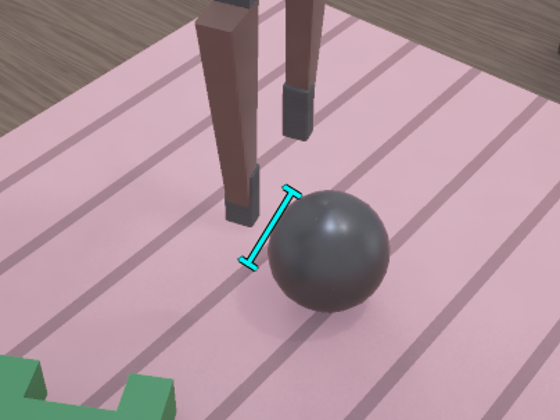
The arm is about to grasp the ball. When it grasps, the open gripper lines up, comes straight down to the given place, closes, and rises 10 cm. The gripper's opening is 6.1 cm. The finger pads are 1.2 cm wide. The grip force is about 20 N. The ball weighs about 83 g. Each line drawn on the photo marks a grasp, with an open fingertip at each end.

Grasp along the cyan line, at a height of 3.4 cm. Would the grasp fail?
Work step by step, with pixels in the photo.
Open fingertips: (248, 263) and (292, 191)
Way in: clear.
The fingers overlap it by 1.1 cm from their tips.
They only catch its edge, so the first finger pushes it aside.
Answer: Yes.
